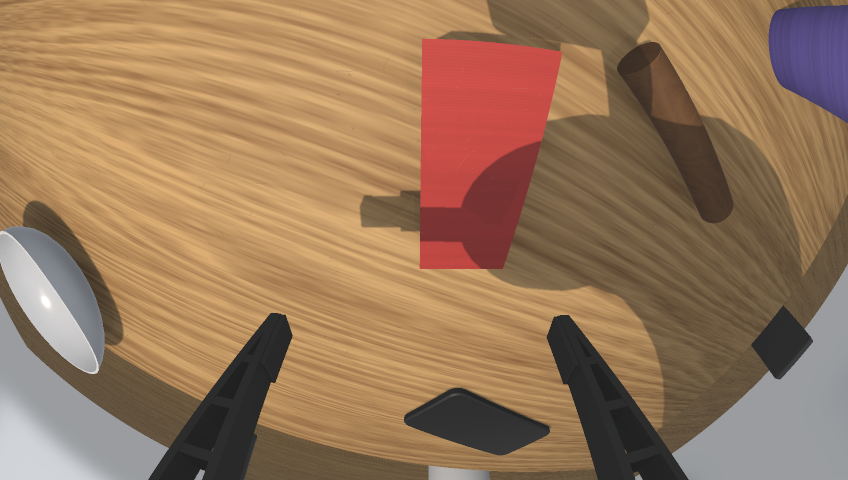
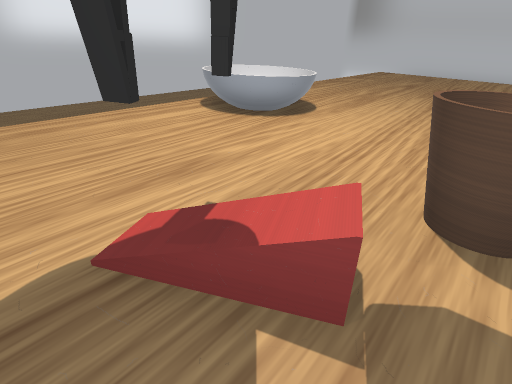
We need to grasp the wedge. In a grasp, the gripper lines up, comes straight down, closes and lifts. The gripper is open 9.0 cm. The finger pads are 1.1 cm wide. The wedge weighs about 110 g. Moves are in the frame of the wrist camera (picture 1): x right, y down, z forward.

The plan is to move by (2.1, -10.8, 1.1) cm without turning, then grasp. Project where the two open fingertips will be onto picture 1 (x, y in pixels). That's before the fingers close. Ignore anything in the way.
(362, 46) and (574, 59)

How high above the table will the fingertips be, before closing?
1.5 cm

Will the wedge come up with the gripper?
Yes.

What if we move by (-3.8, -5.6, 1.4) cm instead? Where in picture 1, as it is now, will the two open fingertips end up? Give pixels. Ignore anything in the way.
(222, 177) and (438, 171)

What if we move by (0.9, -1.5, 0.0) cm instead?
(312, 283) and (575, 283)

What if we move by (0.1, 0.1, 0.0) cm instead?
(293, 327) and (552, 328)

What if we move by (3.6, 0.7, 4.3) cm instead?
(401, 318) and (583, 313)

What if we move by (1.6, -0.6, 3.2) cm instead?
(351, 294) and (556, 293)

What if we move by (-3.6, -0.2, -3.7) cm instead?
(142, 335) and (459, 368)

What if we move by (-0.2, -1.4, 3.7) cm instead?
(316, 275) and (517, 276)

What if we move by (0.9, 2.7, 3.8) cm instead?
(342, 360) and (533, 358)
